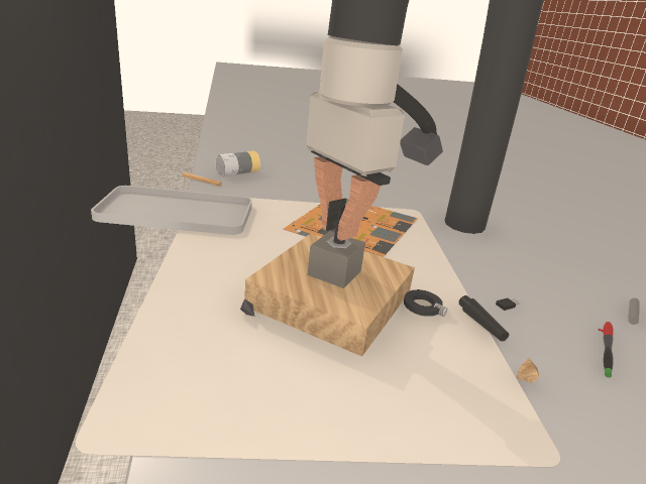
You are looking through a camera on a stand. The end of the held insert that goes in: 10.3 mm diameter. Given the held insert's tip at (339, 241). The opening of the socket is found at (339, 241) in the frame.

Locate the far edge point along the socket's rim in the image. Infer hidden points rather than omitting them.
(339, 238)

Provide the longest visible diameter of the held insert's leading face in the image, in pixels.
11

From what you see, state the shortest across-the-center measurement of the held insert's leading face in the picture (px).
5

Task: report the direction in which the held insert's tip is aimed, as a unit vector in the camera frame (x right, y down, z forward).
[-0.09, 0.89, 0.45]

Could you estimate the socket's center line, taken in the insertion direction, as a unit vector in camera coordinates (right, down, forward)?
[-0.09, 0.89, 0.45]

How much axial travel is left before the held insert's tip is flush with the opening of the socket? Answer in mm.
0.1 mm

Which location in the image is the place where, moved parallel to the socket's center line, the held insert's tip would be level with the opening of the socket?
(339, 241)
